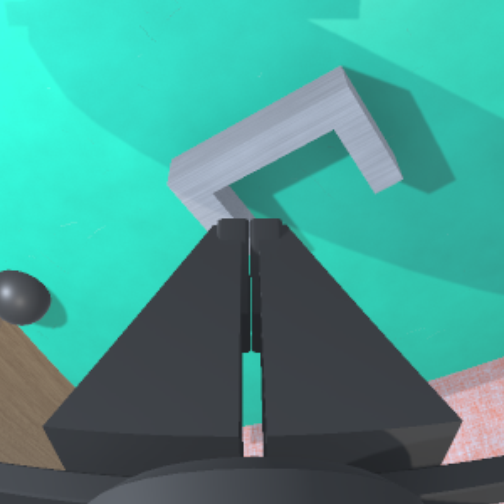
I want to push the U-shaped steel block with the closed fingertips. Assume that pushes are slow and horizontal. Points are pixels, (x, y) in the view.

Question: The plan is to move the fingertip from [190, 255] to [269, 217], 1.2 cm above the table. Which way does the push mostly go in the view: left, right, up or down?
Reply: right

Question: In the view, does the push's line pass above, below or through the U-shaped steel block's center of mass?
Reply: Below it

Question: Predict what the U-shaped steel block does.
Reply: It slides, and turns counterclockwise by about 20° (seen from above).
